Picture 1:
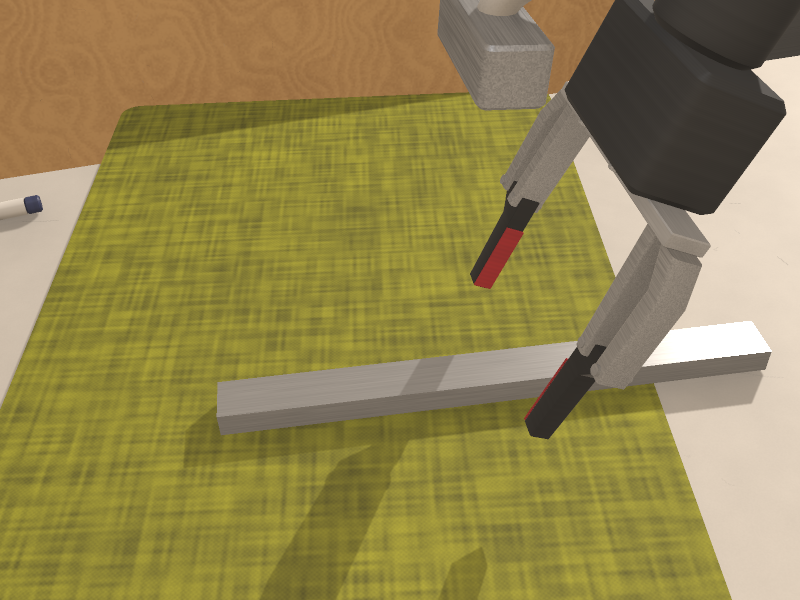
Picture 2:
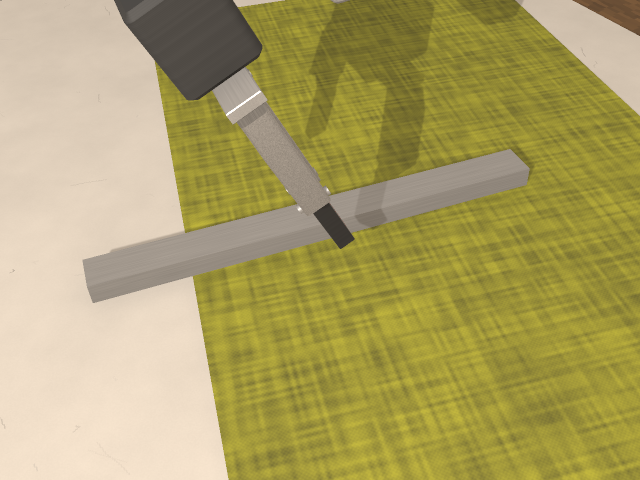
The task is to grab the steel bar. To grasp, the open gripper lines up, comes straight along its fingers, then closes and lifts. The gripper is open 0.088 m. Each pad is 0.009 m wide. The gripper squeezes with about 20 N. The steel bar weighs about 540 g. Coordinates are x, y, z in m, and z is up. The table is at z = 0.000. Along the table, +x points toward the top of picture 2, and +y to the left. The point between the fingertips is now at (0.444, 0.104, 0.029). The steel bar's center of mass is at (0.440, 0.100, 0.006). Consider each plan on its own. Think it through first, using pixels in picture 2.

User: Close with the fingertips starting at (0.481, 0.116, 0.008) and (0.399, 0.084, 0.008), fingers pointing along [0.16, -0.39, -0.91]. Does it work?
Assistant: Open fingertips: (291, 174) and (348, 266)
Their height above the table: 0.008 m
Way in: clear.
The fingers overlap it by 0.006 m from their tips.
Width at the pads: 0.021 m
Once gripped, the pads press on it head-on.
Weight: about 540 g
Center of mass: (317, 220)
The pads can hold that.
Answer: Yes.

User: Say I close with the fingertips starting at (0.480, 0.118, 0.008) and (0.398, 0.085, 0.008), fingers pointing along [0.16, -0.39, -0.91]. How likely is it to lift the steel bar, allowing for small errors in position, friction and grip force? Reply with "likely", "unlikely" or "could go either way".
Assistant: Open fingertips: (289, 176) and (345, 268)
Their height above the table: 0.008 m
Way in: clear.
The fingers overlap it by 0.007 m from their tips.
Width at the pads: 0.021 m
Once gripped, the pads press on it head-on.
Weight: about 540 g
Center of mass: (317, 220)
The pads can hold that.
Answer: likely

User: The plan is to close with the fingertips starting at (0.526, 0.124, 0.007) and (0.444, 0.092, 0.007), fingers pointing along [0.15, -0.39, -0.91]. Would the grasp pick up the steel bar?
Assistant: Open fingertips: (281, 135) and (331, 214)
Their height above the table: 0.007 m
Way in: a finger hits the steel bar at (325, 220).
Answer: No

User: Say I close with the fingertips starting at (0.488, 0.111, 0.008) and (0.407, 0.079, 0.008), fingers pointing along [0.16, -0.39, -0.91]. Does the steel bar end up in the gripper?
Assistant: Open fingertips: (300, 167) and (357, 256)
Their height above the table: 0.008 m
Way in: clear.
The fingers overlap it by 0.007 m from their tips.
Width at the pads: 0.022 m
Once gripped, the pads press on it head-on.
Weight: about 540 g
Center of mass: (317, 220)
The pads can hold that.
Answer: Yes

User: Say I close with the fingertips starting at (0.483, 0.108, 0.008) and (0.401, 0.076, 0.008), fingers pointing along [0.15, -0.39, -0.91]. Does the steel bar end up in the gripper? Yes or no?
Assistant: Open fingertips: (304, 172) and (362, 264)
Their height above the table: 0.008 m
Way in: clear.
The fingers overlap it by 0.007 m from their tips.
Width at the pads: 0.021 m
Once gripped, the pads press on it head-on.
Weight: about 540 g
Center of mass: (317, 220)
The pads can hold that.
Answer: Yes
